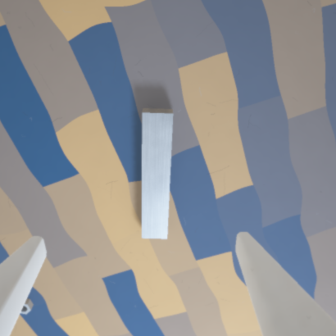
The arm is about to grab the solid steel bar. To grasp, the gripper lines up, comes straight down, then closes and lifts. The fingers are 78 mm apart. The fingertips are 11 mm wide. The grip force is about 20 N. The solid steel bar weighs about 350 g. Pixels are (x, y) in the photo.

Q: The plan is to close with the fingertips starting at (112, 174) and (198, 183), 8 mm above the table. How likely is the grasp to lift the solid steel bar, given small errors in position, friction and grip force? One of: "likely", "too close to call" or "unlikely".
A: likely
